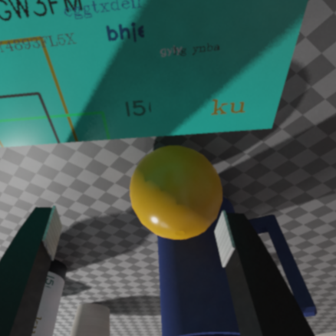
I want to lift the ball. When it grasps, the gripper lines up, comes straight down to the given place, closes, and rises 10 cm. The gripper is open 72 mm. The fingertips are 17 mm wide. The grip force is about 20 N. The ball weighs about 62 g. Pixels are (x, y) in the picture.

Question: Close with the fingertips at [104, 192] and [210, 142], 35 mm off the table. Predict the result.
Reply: It slips out as the fingers close.
